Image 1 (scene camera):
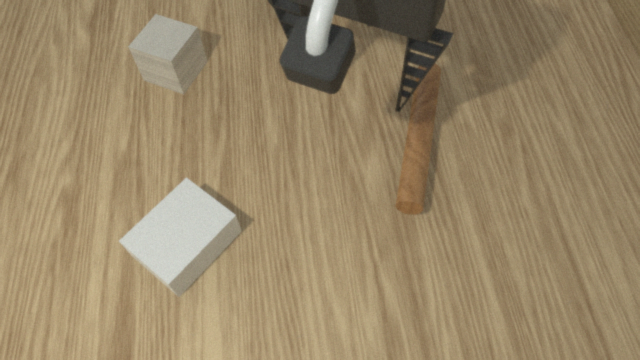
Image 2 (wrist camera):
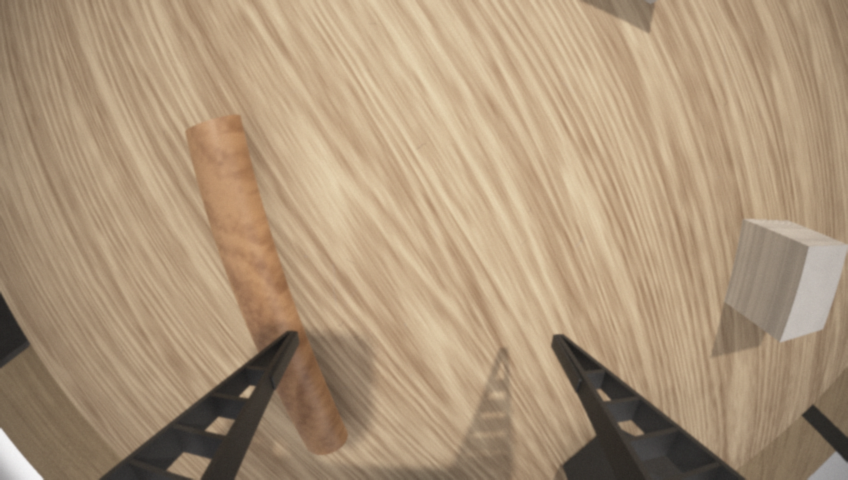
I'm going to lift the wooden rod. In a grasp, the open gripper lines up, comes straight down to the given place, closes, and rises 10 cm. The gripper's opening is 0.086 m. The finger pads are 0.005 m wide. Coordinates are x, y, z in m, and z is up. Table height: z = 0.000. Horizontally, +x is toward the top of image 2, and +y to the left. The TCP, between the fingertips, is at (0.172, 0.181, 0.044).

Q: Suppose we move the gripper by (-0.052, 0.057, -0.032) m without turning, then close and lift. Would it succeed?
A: Yes

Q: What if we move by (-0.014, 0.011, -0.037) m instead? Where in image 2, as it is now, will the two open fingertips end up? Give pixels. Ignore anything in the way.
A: (304, 320) and (499, 324)
